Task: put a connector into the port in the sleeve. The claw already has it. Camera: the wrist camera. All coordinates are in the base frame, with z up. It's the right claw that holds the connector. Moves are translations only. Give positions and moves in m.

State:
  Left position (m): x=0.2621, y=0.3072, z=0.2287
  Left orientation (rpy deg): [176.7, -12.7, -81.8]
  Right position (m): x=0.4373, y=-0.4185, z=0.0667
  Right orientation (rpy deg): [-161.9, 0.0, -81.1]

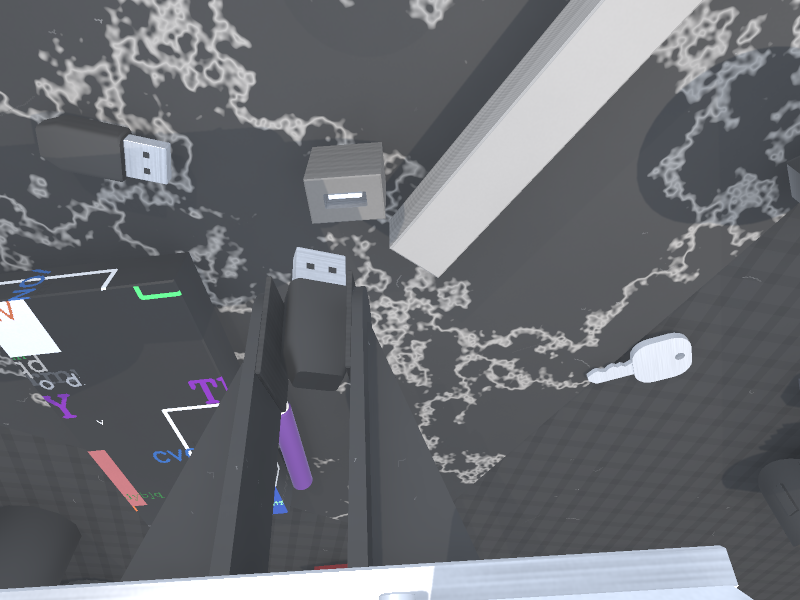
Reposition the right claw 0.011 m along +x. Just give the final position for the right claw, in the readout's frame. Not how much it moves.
x=0.4483, y=-0.4185, z=0.0667

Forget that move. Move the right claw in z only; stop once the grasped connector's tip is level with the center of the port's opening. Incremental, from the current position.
x=0.0000, y=0.0000, z=-0.0284

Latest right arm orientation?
[-161.9, 0.0, -81.1]
